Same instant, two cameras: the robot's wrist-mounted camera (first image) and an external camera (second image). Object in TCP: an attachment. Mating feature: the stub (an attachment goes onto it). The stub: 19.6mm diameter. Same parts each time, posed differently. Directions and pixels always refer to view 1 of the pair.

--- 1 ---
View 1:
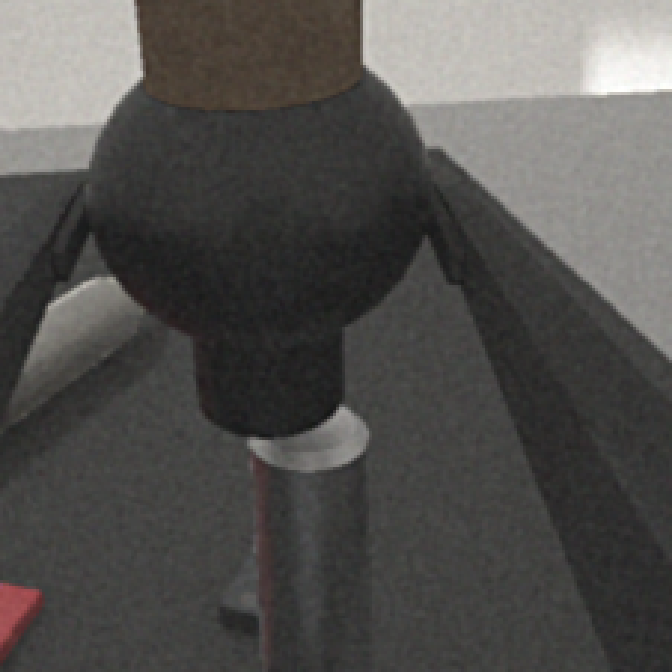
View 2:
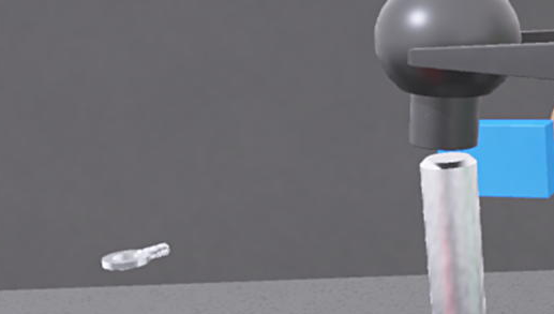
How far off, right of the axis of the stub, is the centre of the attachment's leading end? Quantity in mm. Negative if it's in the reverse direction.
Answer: -6

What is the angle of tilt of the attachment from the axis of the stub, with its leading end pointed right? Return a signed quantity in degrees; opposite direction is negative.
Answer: 0

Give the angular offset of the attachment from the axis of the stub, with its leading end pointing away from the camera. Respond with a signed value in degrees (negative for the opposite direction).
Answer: 6

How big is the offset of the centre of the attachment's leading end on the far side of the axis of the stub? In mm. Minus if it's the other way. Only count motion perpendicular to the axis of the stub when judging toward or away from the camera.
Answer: 0

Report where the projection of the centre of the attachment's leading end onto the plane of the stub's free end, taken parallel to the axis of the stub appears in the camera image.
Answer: [272, 426]

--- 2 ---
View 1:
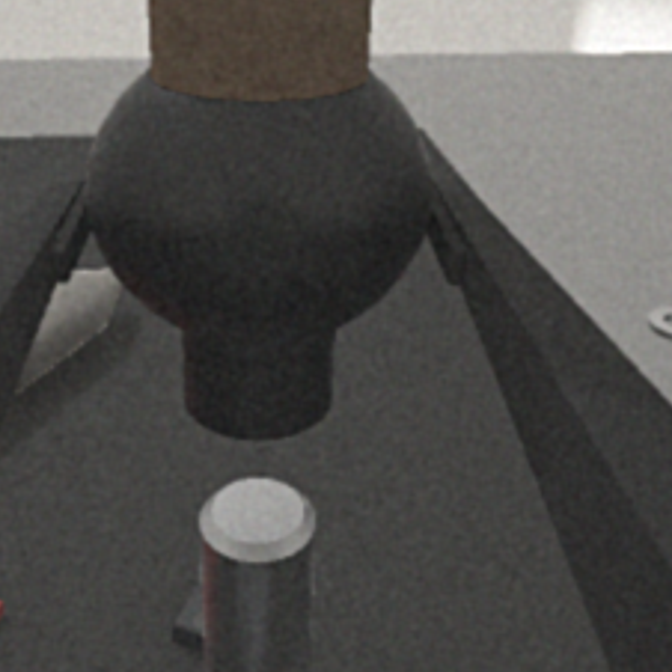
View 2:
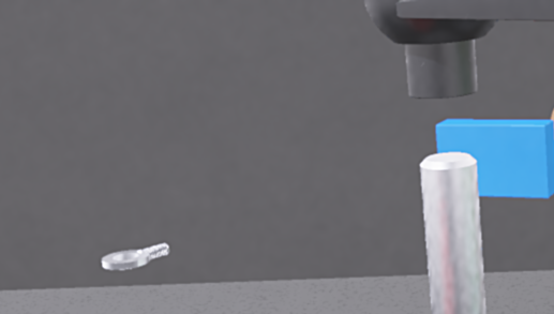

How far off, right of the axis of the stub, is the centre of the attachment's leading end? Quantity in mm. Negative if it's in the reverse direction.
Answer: 0

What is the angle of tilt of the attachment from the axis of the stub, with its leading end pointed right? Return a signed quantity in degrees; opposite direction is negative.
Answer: 0

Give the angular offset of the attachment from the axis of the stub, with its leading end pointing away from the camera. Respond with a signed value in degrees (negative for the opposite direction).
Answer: 0

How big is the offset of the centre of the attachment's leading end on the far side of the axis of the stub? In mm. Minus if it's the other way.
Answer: 0

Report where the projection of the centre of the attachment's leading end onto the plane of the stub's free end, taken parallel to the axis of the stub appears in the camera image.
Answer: [257, 509]
